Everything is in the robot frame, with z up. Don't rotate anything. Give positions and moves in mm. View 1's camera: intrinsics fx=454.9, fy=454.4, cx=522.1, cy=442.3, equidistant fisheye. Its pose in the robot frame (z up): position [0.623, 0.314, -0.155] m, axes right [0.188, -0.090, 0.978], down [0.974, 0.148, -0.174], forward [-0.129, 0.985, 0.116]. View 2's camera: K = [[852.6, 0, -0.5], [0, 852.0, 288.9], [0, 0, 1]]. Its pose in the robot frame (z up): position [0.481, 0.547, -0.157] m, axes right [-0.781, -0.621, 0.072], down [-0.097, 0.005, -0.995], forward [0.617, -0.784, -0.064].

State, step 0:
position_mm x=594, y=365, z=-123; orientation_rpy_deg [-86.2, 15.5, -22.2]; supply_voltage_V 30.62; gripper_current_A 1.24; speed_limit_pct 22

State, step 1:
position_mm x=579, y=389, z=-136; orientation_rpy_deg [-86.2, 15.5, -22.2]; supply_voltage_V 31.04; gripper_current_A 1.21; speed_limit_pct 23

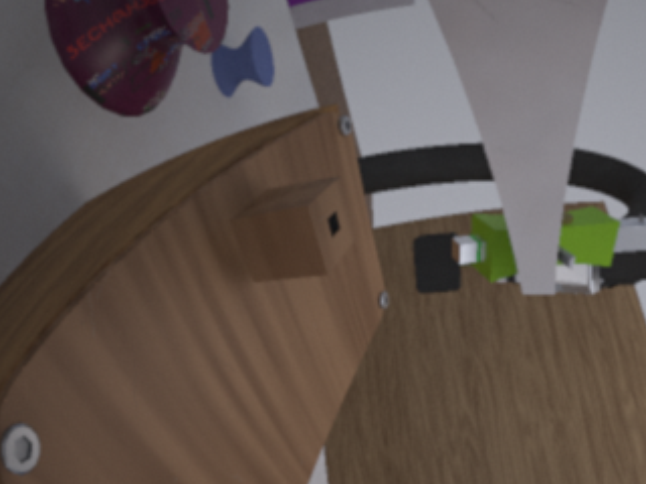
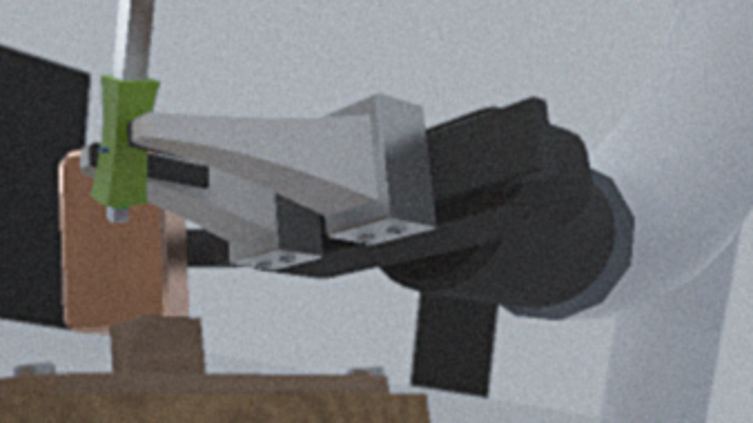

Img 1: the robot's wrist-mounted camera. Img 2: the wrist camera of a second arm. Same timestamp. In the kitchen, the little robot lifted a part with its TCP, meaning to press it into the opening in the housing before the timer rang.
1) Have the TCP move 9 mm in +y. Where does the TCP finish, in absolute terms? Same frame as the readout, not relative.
x=579, y=398, z=-136
